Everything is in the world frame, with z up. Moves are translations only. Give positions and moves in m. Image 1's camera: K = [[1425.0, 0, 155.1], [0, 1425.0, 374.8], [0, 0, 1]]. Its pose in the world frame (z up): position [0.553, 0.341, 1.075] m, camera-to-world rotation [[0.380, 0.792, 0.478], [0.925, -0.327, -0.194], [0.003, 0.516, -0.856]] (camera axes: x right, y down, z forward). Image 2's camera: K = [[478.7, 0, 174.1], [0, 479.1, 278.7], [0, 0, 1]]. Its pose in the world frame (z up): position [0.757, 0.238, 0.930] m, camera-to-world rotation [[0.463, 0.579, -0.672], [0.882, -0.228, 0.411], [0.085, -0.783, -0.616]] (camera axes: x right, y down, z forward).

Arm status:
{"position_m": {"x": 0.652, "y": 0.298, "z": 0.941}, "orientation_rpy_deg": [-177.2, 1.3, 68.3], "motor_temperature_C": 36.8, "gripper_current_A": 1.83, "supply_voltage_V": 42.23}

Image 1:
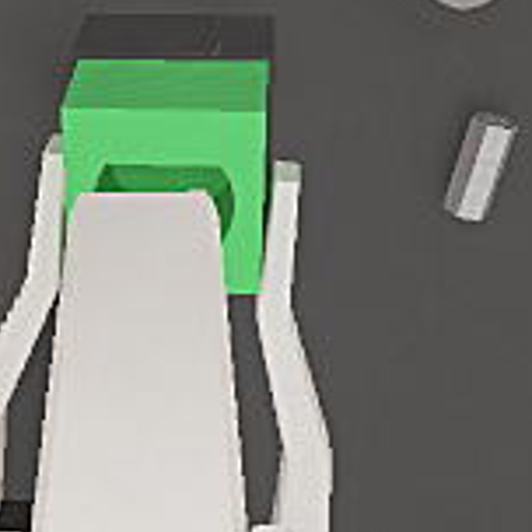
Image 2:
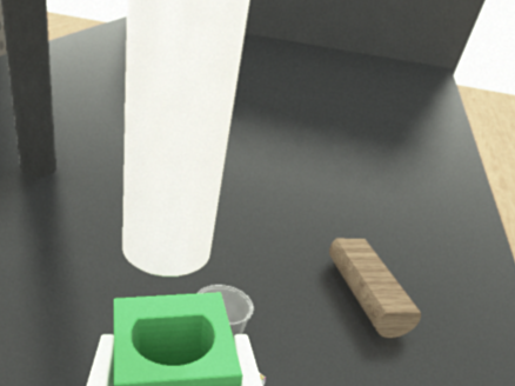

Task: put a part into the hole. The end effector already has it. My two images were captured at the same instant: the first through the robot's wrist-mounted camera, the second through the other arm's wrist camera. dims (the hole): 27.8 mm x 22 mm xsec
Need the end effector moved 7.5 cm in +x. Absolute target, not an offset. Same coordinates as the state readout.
{"x": 0.727, "y": 0.298, "z": 0.941}

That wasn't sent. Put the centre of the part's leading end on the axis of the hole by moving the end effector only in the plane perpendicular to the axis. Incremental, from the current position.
{"x": 0.008, "y": -0.001, "z": 0.000}
